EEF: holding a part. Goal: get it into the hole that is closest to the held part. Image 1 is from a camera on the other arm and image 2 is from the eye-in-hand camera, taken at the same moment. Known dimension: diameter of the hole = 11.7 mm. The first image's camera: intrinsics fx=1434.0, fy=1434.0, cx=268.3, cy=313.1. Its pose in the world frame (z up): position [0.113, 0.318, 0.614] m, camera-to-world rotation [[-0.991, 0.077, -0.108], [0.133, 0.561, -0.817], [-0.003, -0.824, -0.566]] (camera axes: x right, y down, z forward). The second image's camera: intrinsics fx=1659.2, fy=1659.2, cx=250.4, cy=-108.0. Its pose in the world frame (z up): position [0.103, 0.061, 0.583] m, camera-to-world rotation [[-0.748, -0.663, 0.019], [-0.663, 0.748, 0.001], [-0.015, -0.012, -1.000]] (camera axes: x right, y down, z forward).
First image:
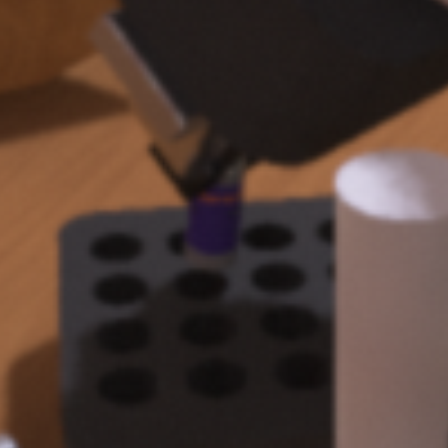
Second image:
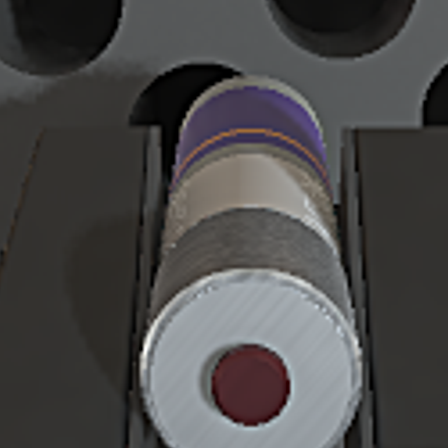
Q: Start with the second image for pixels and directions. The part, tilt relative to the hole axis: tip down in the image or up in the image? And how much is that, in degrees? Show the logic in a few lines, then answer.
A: Tip at (250,144)
30 mm back along its center line: (250,280)
If it were straight, that would be at (242,221)
The difference has a component of 59.9 px down in the image
At about 18.14 px/mm, that's 59.9 / 18.14 = 3.3 mm
Its back end leans asin(3.3 / 30) = 6° that way, so its tip points up in the image
Answer: Up, 6°
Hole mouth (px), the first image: (200,283)
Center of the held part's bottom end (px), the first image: (211,256)
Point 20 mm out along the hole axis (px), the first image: (196,196)
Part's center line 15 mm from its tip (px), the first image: (216,193)
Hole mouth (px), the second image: (202,138)
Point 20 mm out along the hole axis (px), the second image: (188,181)
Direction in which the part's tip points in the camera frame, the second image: [0.00, -0.10, 1.00]
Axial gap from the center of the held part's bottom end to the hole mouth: 4.6 mm
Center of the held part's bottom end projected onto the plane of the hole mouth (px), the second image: (251,136)
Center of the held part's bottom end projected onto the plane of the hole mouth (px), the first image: (212,275)
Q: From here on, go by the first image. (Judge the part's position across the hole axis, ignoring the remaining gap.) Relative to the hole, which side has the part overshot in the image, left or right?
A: Right
